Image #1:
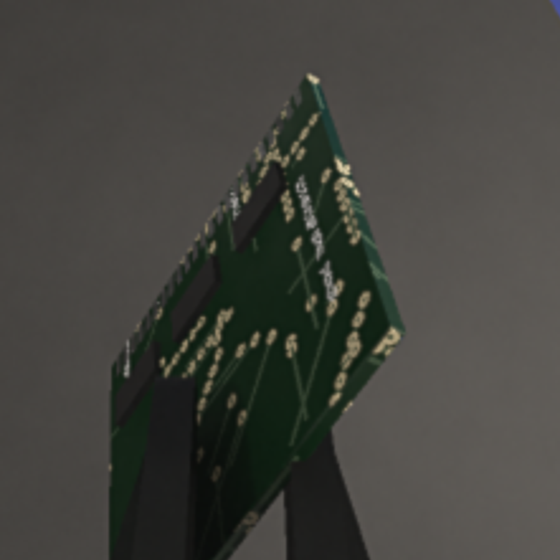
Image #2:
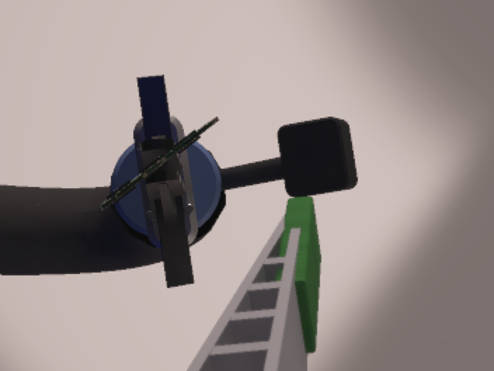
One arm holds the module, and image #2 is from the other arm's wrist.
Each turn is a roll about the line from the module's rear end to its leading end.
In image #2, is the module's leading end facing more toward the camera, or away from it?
toward

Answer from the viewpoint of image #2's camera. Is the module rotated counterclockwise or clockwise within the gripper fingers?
counterclockwise

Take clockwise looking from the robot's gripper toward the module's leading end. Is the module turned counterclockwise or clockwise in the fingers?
clockwise
